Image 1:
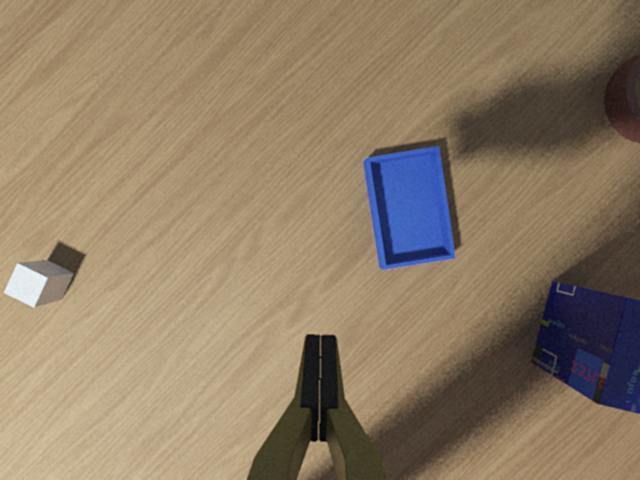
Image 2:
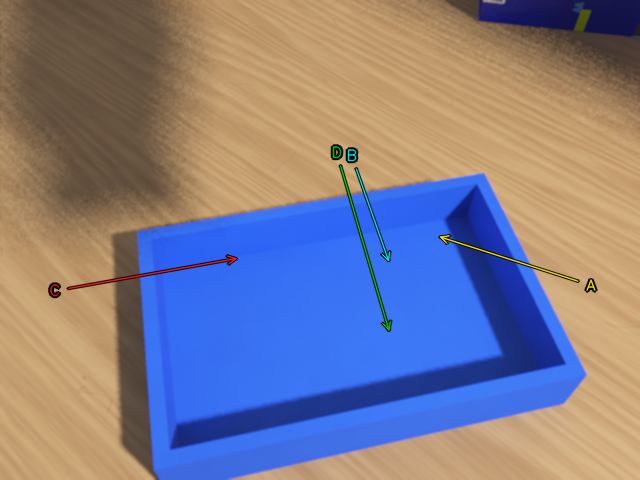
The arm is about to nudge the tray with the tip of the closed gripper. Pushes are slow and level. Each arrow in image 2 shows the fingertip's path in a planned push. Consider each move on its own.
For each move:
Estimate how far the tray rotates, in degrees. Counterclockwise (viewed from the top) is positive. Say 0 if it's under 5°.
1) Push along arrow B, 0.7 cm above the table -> -19
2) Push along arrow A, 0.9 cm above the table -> 16
